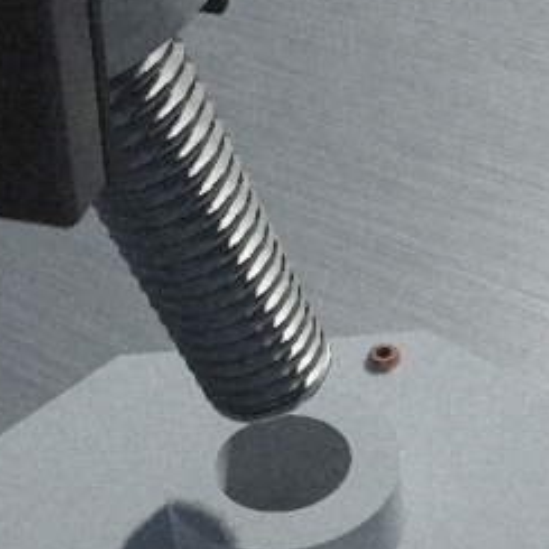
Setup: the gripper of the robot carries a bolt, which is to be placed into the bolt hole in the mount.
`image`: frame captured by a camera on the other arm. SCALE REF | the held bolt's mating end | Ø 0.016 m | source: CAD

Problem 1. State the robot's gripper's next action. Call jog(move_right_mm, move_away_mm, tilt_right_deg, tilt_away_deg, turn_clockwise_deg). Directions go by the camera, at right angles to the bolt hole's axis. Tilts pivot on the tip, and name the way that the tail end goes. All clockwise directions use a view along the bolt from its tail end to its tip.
jog(0.0, 0.0, 15, 4, 0)
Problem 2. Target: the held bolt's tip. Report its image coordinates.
[270, 373]
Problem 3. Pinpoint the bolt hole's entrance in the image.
[282, 461]
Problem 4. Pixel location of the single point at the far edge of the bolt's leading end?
[263, 332]
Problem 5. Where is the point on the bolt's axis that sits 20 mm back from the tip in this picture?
[205, 254]
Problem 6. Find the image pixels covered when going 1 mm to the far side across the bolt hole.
5.7
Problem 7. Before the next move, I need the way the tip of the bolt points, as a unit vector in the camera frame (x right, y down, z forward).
[0.30, 0.71, 0.64]
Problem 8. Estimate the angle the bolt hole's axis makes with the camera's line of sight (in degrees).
46
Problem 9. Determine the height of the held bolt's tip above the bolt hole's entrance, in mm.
14.3
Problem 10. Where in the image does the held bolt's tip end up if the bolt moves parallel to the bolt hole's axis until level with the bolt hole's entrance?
[282, 462]
